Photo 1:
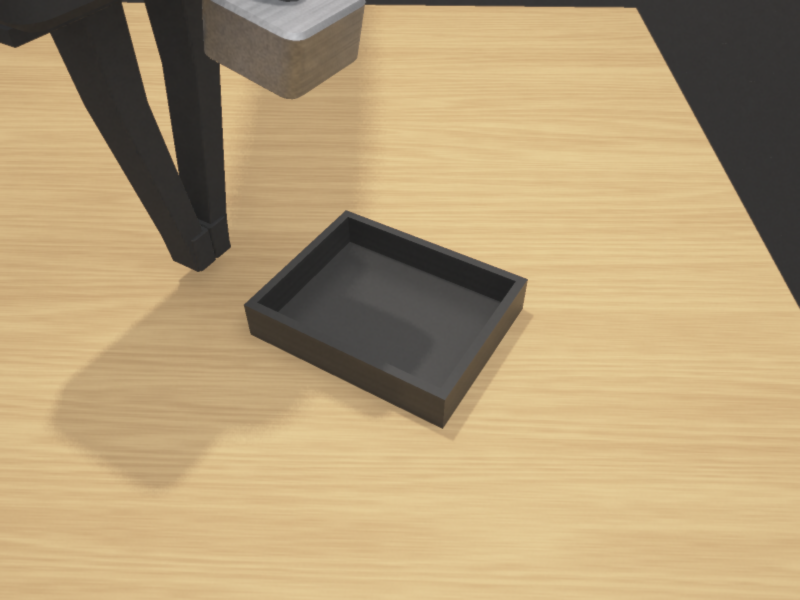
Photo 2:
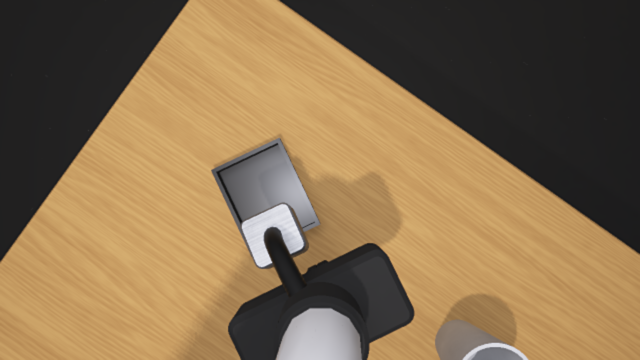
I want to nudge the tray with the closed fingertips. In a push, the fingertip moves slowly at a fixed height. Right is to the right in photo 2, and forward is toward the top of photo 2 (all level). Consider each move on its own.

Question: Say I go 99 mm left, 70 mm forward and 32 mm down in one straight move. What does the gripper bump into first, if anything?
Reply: The tray

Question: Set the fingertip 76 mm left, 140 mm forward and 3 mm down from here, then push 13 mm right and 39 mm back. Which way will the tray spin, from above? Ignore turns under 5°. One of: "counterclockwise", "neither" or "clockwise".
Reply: neither

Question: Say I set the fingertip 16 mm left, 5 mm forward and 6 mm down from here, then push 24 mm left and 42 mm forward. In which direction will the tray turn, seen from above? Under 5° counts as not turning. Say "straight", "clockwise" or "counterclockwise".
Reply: straight
